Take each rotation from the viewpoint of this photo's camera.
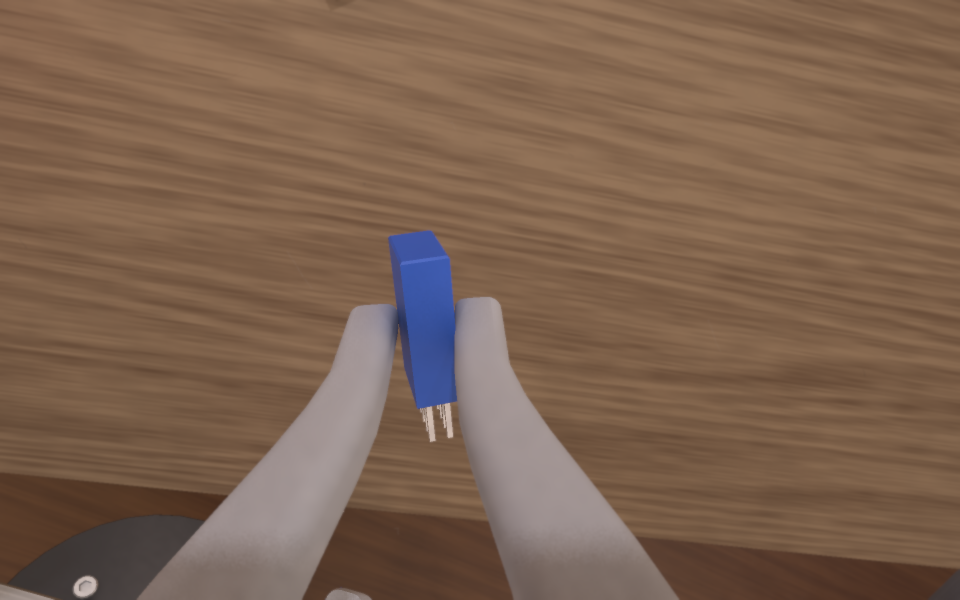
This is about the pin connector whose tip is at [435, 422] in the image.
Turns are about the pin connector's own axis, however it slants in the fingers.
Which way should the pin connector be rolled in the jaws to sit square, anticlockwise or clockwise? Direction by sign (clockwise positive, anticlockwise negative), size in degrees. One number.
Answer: 13
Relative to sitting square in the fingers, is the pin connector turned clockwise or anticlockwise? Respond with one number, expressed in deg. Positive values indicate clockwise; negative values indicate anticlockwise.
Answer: -13
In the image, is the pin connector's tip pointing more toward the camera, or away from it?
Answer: Away
